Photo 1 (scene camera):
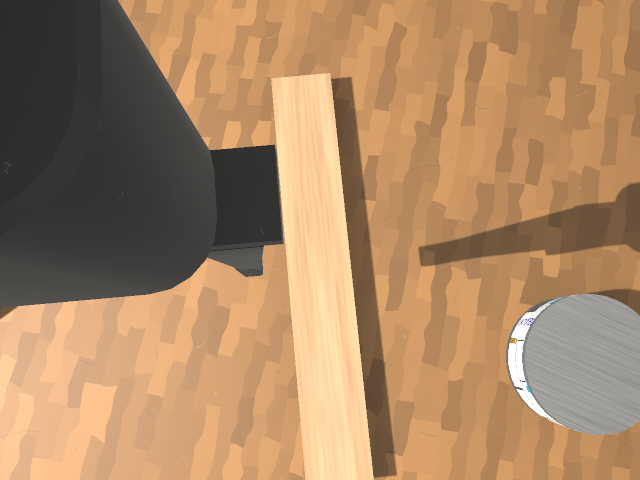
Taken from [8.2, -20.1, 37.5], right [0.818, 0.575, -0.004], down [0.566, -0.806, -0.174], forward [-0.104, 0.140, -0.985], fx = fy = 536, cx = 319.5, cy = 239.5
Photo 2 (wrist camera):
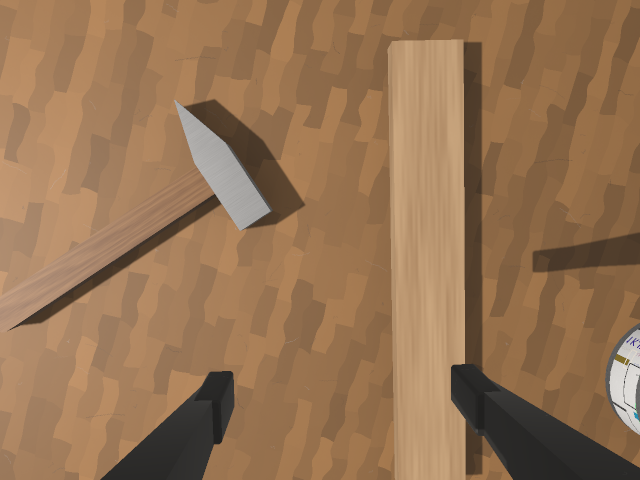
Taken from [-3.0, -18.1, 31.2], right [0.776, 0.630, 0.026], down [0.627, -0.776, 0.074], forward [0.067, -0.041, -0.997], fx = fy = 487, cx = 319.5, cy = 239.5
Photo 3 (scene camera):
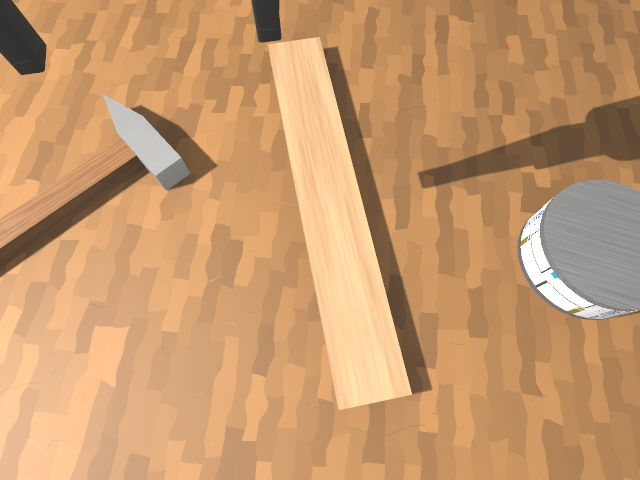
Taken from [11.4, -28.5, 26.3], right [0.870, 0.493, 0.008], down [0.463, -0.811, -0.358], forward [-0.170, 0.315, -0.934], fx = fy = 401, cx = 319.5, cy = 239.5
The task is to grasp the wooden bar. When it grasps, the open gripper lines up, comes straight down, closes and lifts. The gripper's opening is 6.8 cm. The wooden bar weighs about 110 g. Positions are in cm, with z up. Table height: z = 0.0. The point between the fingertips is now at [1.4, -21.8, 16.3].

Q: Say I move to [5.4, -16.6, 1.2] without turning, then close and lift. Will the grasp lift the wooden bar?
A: Yes
